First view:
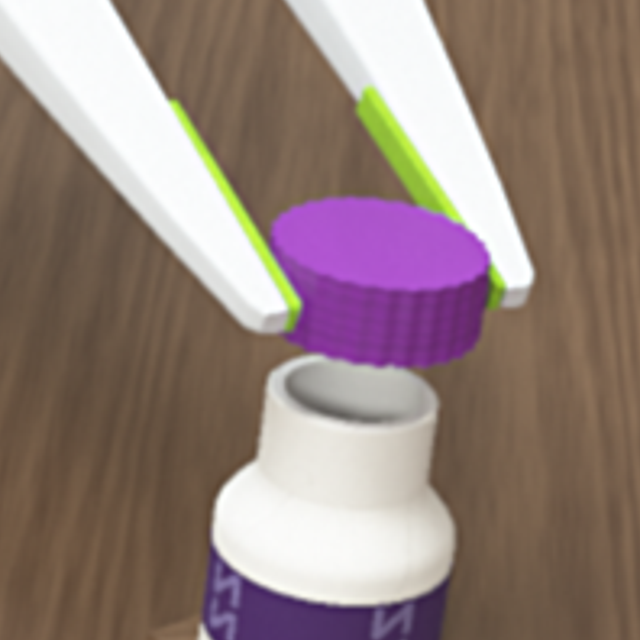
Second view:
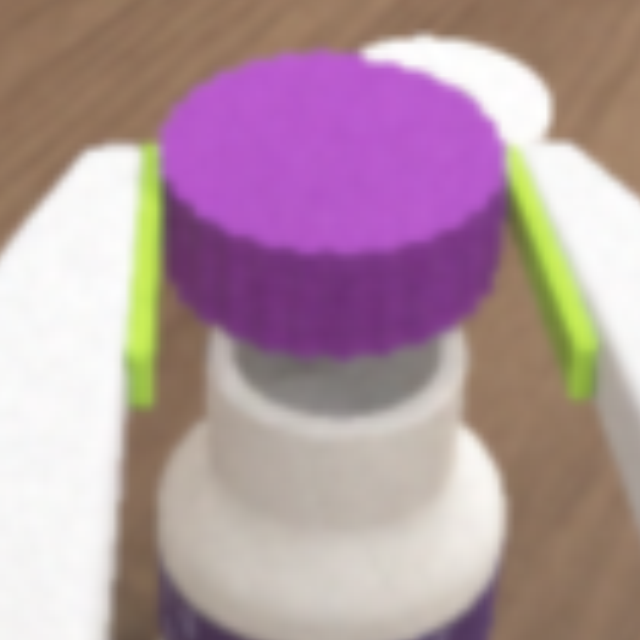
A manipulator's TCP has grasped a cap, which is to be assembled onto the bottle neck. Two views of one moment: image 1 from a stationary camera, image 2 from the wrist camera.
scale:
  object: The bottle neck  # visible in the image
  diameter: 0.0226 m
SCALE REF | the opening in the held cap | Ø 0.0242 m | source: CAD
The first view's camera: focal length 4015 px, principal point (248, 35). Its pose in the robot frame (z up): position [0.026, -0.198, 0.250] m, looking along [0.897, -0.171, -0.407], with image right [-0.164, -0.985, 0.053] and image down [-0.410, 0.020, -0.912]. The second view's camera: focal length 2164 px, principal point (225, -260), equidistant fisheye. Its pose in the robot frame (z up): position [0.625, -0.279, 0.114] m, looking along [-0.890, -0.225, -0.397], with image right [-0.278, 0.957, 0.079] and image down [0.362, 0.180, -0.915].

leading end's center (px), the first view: (371, 320)
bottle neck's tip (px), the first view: (353, 390)
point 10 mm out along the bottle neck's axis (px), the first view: (362, 322)
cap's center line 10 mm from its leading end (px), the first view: (380, 250)
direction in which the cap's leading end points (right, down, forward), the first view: [-0.11, 0.93, 0.35]
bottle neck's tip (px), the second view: (337, 347)
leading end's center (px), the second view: (330, 250)
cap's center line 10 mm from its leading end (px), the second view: (333, 156)
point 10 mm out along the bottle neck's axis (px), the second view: (340, 260)
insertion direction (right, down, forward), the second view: [0.00, 0.91, 0.42]
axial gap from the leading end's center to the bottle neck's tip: 11 mm
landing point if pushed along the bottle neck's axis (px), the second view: (327, 343)
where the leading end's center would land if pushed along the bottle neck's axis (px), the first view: (361, 392)
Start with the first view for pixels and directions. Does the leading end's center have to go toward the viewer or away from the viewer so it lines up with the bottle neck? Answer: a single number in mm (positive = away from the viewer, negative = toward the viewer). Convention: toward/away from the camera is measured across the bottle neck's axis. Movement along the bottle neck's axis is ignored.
0
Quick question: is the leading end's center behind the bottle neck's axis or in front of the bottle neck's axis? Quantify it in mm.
0 mm
